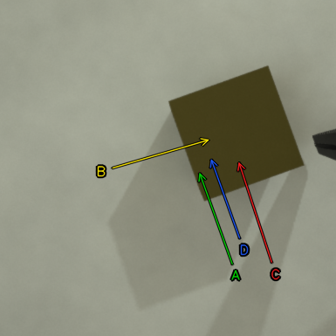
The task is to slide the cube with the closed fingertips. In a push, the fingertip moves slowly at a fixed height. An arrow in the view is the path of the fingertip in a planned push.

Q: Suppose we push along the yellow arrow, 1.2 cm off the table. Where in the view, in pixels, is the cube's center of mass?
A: (229, 134)

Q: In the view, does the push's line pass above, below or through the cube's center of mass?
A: Through it

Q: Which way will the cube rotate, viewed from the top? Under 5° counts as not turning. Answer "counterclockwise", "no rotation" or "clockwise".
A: no rotation
